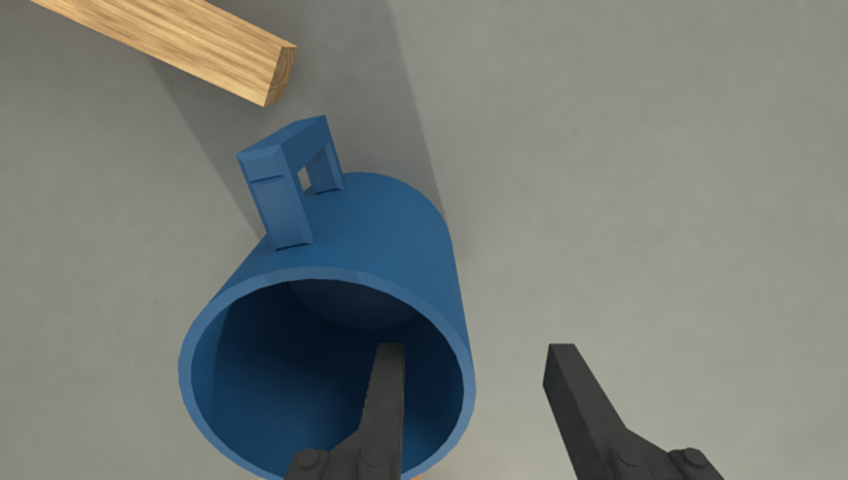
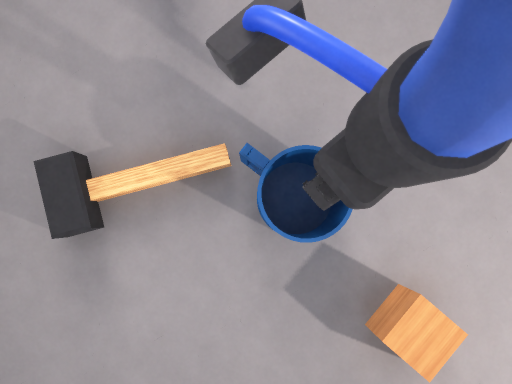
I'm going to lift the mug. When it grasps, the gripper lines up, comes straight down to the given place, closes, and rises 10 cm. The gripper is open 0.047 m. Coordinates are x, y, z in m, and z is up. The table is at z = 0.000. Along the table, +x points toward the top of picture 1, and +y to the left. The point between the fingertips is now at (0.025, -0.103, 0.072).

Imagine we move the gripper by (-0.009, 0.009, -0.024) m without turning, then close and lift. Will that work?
Yes.

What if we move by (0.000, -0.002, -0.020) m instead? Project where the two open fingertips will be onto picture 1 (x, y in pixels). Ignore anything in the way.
(410, 328) and (534, 328)

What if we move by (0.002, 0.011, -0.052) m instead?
(382, 281) and (488, 281)

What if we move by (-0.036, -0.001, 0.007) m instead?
(409, 459) and (542, 459)

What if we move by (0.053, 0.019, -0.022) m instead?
(345, 192) and (488, 193)

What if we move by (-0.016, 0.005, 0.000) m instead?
(391, 402) and (526, 402)

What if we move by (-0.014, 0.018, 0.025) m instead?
(340, 462) and (501, 462)

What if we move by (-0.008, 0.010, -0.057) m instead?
(386, 295) and (487, 295)
